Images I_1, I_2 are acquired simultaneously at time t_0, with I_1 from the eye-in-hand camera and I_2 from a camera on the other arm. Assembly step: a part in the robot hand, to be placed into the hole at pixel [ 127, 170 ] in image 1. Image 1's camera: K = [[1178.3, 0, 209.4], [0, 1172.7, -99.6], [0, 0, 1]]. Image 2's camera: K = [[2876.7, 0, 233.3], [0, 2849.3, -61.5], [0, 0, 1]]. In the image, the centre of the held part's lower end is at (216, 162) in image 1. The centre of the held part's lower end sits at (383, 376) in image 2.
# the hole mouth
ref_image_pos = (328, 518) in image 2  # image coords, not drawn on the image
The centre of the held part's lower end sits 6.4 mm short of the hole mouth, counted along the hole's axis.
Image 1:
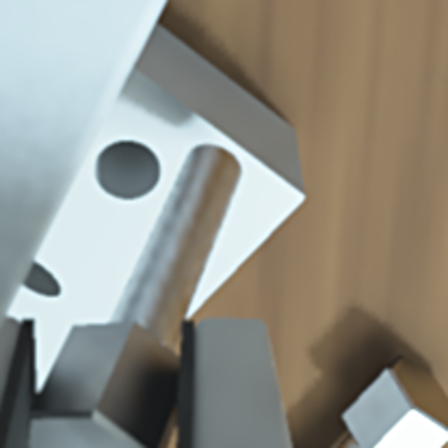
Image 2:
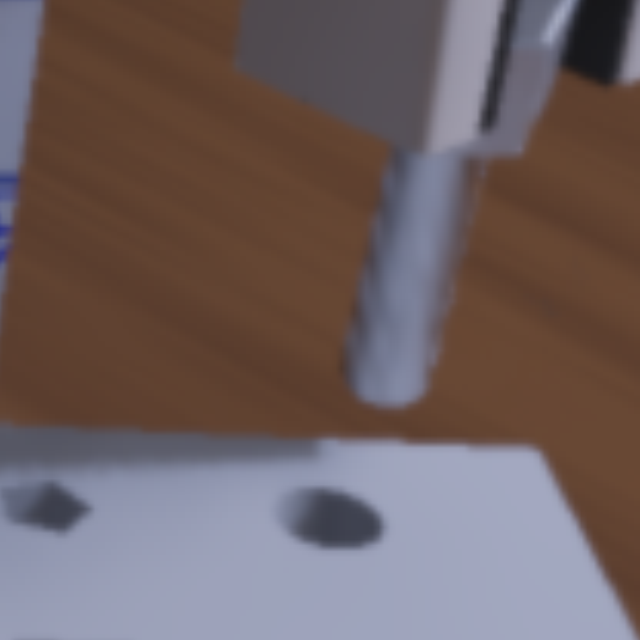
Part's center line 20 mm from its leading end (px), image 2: (427, 200)
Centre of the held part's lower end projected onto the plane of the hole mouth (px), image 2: (369, 447)

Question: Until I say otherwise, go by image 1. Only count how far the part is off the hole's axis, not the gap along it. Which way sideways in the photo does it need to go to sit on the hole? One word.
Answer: left

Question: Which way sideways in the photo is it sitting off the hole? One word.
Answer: right

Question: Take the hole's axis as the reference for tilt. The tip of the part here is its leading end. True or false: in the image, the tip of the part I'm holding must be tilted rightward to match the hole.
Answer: False

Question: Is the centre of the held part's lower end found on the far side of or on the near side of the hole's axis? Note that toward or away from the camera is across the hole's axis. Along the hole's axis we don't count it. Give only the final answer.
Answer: Near side

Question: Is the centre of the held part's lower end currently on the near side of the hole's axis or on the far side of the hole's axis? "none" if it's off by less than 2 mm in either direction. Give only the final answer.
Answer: Near side
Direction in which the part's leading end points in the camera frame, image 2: [-0.13, 0.75, 0.65]
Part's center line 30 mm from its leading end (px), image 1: (130, 359)

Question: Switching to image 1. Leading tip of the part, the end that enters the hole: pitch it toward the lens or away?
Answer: Away

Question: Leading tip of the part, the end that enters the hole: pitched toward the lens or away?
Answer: Toward the lens
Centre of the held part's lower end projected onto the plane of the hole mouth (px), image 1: (215, 137)
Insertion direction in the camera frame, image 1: [0.00, -0.28, 0.96]
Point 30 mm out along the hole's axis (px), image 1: (106, 316)
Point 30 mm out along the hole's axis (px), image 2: (397, 157)

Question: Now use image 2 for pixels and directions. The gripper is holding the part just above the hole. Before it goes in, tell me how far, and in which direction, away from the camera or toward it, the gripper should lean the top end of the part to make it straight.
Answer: 21 degrees, away from the camera

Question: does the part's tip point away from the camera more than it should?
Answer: yes
